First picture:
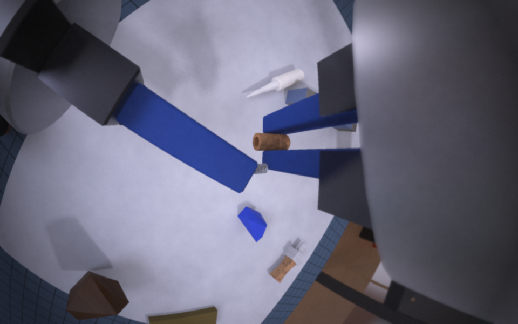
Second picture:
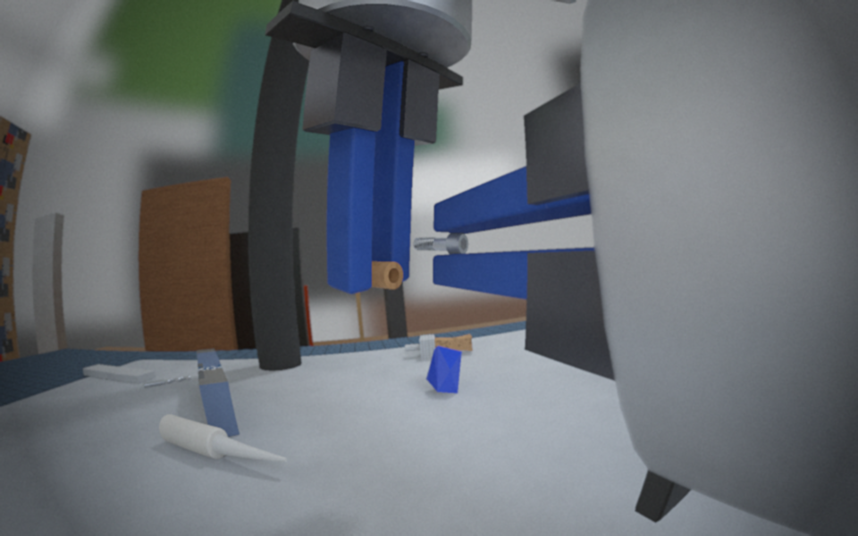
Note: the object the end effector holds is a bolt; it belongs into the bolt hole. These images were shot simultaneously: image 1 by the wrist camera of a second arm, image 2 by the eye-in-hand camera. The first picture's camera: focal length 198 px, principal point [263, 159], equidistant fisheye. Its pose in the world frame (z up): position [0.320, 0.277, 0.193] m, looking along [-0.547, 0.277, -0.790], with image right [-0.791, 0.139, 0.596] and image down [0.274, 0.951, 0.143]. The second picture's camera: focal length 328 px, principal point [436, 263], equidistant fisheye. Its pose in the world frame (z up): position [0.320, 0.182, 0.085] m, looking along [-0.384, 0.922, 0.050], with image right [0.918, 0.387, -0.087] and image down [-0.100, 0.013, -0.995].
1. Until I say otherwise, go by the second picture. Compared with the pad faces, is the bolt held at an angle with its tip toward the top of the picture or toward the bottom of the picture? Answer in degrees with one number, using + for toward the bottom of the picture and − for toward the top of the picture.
-1
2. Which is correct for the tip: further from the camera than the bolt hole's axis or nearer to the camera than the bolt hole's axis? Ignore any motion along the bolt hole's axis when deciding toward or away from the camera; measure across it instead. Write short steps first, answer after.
The second picture: tip at [417, 244], bolt hole at [393, 275]
The first picture: tip at [265, 168], bolt hole at [256, 141]
Let g be the gap along the axis, d the offset away from the second picture's camera, and s the offset downward in the second picture
s ≈ -13.8 mm
In the second picture it looks 9.5 mm out along the axis: 0.72 g + 0.69 d + 0.05 s = 9.5
In the first picture it looks 15.3 mm across the axis (down is positive): 1.0 d - 0.07 s = 15.3
Solving: g = 0.4 mm, d = 14.3 mm
Answer: further
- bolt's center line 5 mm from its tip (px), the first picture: [258, 168]
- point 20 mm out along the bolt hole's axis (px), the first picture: [226, 141]
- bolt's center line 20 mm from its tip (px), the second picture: [455, 243]
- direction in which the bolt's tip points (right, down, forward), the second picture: [-0.81, -0.03, 0.58]
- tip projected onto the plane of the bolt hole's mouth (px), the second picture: [416, 244]
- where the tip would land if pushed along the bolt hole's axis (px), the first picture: [266, 168]
